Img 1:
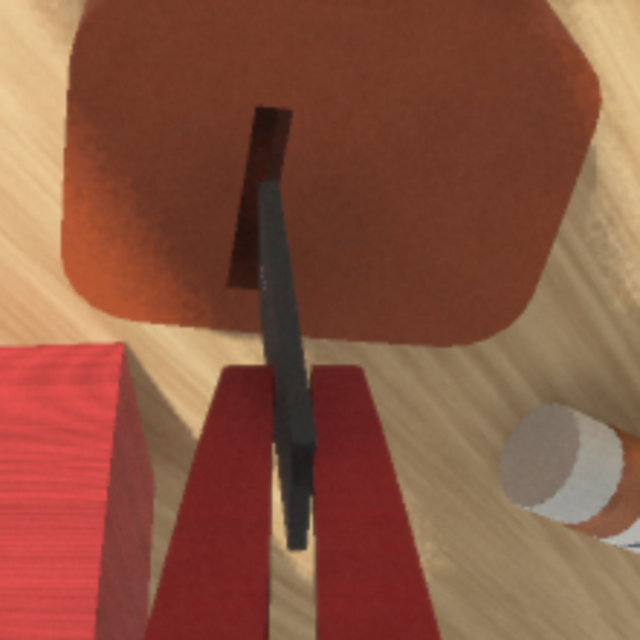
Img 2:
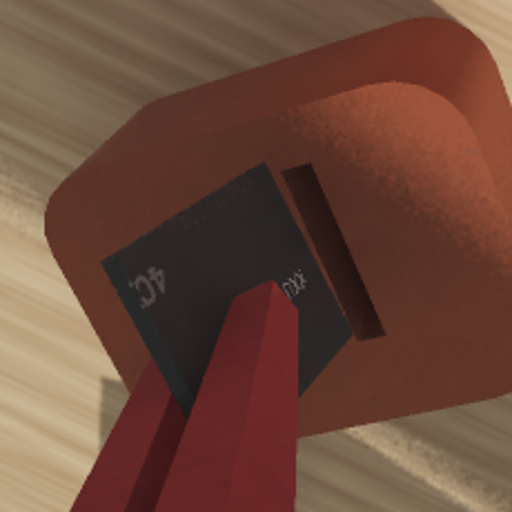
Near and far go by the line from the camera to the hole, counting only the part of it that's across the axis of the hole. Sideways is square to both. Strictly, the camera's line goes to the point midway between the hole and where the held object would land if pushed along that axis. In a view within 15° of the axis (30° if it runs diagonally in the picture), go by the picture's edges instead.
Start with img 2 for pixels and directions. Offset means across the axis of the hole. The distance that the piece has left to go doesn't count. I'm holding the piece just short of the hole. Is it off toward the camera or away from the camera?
It's off toward the camera.
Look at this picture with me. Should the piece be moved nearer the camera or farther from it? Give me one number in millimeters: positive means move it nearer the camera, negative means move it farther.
-1.5 mm
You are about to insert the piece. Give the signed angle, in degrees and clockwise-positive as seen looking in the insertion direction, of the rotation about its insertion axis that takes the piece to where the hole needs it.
+9°
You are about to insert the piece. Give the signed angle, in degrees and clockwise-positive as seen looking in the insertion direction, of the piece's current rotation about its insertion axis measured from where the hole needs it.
-9°
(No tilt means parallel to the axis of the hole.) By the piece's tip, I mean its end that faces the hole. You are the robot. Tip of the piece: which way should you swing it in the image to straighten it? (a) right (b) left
b
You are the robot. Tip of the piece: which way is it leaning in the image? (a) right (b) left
a
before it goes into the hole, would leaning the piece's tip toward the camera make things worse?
no
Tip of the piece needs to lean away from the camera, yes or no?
No
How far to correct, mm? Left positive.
-3.8 mm
